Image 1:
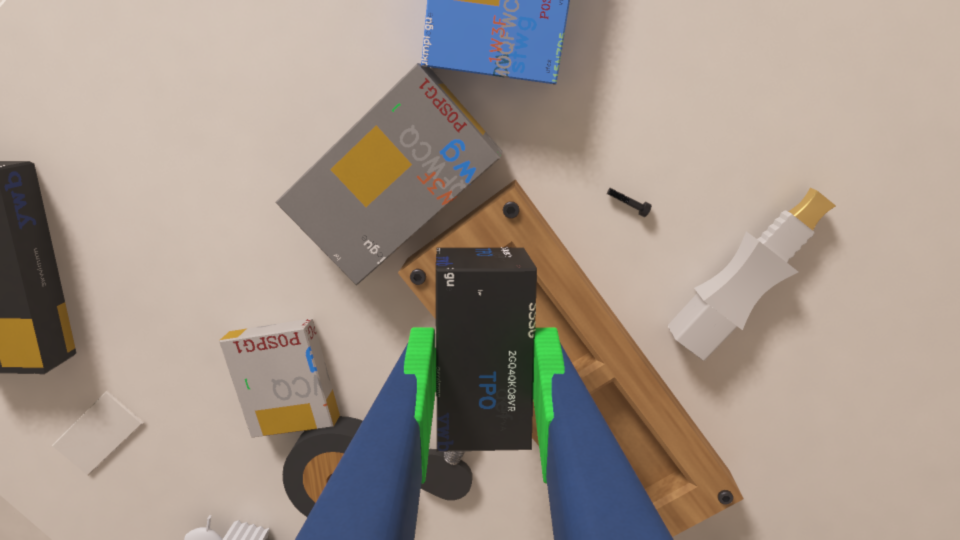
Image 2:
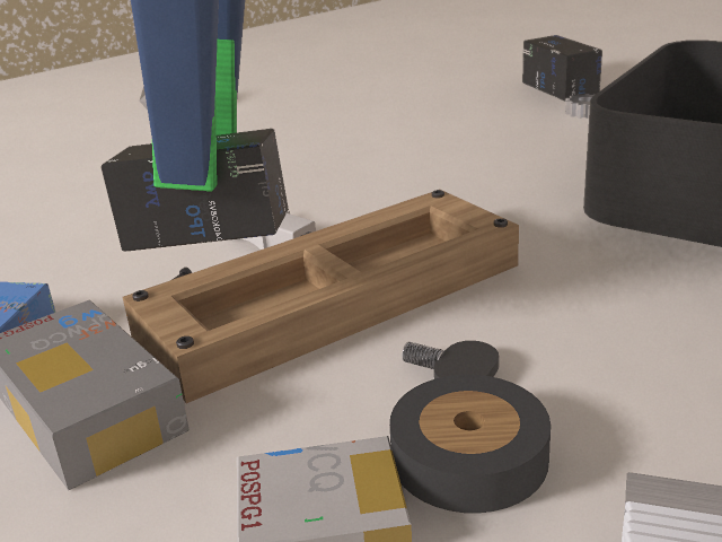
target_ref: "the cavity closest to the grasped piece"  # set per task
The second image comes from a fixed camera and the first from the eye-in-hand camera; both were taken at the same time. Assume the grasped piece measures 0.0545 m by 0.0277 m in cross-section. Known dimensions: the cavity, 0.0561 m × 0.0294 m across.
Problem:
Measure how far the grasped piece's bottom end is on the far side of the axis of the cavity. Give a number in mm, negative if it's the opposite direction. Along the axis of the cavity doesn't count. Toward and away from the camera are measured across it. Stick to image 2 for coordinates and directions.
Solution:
-11
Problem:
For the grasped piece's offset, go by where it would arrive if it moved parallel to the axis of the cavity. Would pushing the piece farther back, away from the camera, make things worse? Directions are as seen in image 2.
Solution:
No
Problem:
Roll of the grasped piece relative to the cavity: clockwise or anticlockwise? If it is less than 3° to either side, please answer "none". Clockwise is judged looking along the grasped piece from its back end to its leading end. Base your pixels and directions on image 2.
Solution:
clockwise
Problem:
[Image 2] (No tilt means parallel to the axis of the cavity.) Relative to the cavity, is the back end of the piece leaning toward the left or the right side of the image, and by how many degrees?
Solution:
Toward the left side, 3 degrees
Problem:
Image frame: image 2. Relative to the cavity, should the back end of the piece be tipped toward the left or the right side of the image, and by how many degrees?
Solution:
Toward the right side, 3 degrees
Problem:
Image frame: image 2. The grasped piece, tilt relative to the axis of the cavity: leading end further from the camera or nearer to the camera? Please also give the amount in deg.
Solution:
8° nearer
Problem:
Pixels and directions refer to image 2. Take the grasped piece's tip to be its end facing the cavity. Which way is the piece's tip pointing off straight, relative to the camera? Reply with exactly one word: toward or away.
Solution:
toward
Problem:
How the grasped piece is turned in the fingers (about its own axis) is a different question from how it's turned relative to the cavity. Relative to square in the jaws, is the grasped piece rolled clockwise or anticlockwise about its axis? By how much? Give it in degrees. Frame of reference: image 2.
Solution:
1° clockwise
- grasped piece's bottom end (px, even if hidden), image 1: (479, 328)
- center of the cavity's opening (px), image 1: (523, 328)
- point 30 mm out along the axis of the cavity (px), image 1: (522, 362)
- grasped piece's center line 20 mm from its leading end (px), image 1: (483, 349)
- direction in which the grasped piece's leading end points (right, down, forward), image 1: [-0.06, -0.22, 0.97]
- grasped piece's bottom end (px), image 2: (208, 231)
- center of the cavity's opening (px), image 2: (259, 287)
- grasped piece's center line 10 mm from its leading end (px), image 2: (202, 204)
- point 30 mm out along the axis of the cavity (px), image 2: (249, 216)
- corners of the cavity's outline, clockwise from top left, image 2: (177, 296), (302, 252), (340, 278), (209, 327)
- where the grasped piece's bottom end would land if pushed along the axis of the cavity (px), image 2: (220, 306)
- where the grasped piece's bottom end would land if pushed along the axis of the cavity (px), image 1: (485, 296)
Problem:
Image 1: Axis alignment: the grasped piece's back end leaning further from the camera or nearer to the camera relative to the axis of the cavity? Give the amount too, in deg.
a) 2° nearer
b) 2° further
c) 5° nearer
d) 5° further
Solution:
c
